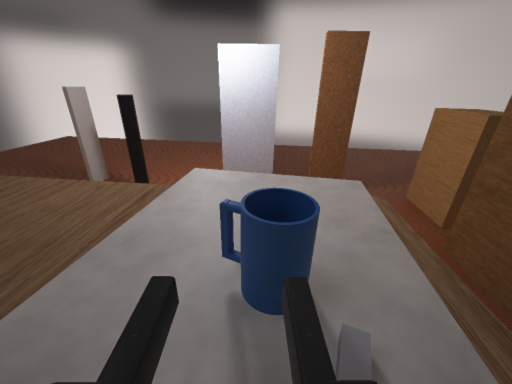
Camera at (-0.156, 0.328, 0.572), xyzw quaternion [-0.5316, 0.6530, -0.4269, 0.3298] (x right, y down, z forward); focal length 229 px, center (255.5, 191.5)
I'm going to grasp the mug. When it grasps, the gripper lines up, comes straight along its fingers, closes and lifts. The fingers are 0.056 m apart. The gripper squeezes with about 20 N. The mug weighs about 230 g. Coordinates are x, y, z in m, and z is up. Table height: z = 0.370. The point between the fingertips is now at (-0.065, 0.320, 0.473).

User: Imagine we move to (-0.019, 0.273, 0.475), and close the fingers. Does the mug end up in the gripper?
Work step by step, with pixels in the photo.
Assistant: Open fingertips: (248, 228) and (321, 229)
Their height above the table: 0.105 m
Way in: clear.
Between the pads: nothing. They close 0.007 m short of it.
Answer: No.

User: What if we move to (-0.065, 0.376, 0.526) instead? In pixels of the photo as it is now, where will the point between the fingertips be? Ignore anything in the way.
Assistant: (85, 211)

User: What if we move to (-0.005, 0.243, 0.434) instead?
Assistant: (307, 254)

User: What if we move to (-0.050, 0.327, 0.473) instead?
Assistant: (214, 270)

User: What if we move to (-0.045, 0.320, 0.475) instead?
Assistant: (226, 259)
